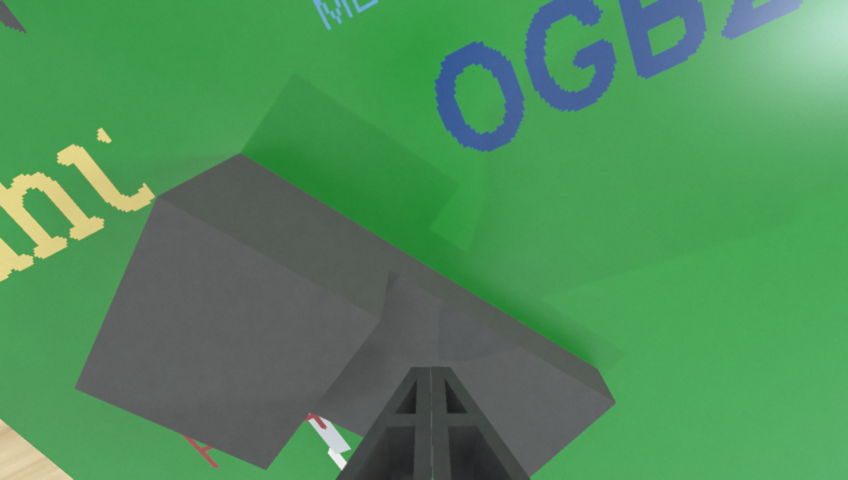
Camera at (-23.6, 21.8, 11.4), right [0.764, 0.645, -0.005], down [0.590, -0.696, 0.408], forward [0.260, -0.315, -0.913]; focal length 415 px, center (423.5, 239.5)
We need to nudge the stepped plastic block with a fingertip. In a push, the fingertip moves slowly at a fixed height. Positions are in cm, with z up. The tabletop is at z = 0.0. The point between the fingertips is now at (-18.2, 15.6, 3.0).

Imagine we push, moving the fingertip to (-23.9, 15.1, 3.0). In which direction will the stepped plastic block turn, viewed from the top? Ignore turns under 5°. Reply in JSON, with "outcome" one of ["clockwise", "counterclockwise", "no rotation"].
{"outcome": "counterclockwise"}

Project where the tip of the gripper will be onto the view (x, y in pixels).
(234, 285)

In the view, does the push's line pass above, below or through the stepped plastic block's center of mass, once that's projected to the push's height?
Above it
